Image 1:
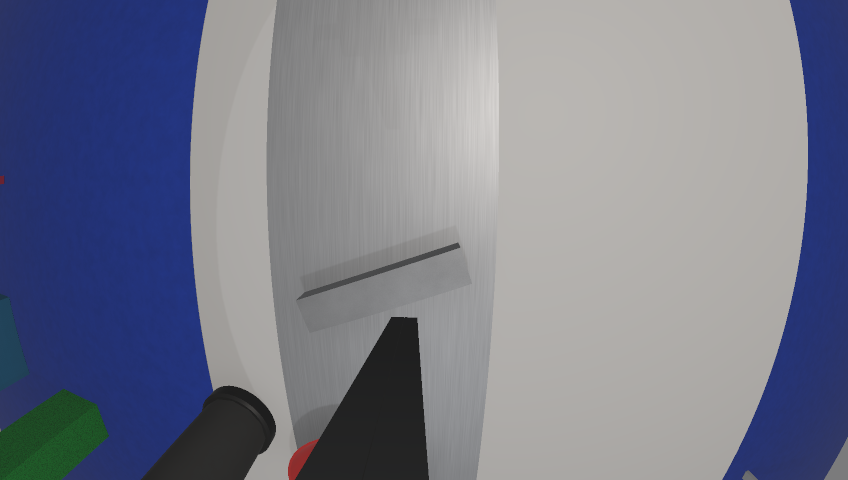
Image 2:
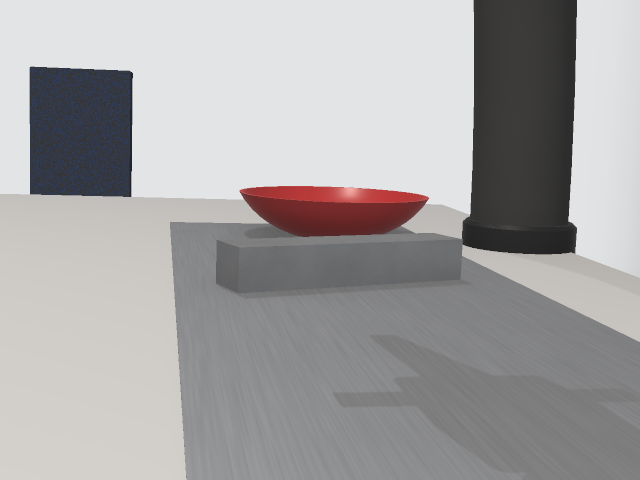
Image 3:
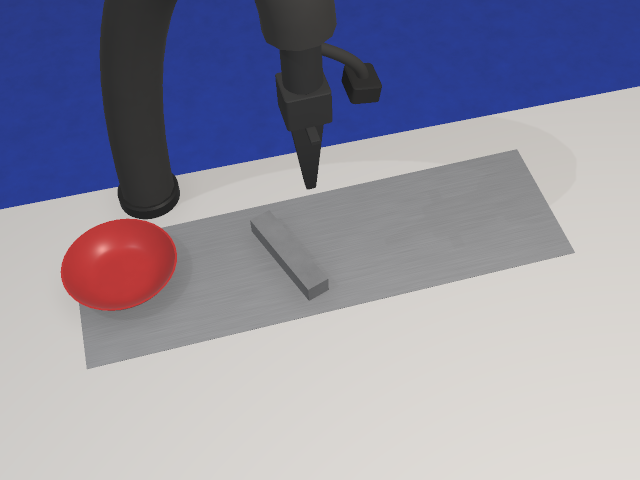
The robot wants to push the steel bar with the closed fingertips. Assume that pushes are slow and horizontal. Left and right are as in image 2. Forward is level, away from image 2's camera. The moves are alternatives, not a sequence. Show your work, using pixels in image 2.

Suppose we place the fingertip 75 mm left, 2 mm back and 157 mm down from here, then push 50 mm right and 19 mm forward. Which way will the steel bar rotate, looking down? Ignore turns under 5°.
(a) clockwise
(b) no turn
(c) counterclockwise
Center of mass: (343, 260)
Path: (167, 259) to (259, 257)
The line of the push goes through the center of mass.
That leaves almost no lever to turn it.
Answer: b

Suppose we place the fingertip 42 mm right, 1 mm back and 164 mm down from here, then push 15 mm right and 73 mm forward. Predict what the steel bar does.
Center of mass: (343, 260)
Path: (377, 279) to (394, 260)
Looking along the push, its line passes 25 mm right of the center of mass.
Pushing on the right turns it counterclockwise.
Answer: It slides, and turns counterclockwise by about 25° (seen from above).

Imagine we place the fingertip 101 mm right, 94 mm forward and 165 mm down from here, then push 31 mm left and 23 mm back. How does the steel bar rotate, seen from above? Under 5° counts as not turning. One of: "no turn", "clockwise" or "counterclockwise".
Center of mass: (343, 260)
Path: (458, 258) to (413, 262)
Looking along the push, its line passes 1 mm right of the center of mass.
That leaves almost no lever to turn it.
Answer: no turn

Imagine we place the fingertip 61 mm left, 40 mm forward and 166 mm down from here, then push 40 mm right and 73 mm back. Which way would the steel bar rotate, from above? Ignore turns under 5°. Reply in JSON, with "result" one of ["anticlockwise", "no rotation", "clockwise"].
Center of mass: (343, 260)
Path: (200, 264) to (259, 289)
Looking along the push, its line passes 73 mm right of the center of mass.
Pushing on the right turns it counterclockwise.
Answer: {"result": "anticlockwise"}

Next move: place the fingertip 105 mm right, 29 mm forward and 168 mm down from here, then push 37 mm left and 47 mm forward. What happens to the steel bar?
Center of mass: (343, 260)
Path: (479, 280) to (409, 265)
Looking along the push, its line passes 59 mm right of the center of mass.
Pushing on the right turns it counterclockwise.
Answer: It slides, and turns counterclockwise by about 25° (seen from above).
